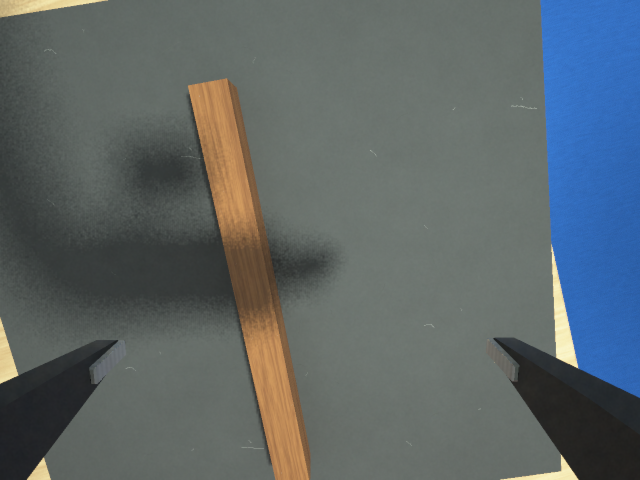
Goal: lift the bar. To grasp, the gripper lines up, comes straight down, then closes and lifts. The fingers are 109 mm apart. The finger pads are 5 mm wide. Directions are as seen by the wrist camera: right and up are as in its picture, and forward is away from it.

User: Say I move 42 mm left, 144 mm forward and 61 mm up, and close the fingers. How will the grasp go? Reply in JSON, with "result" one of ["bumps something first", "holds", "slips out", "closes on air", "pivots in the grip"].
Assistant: {"result": "holds"}
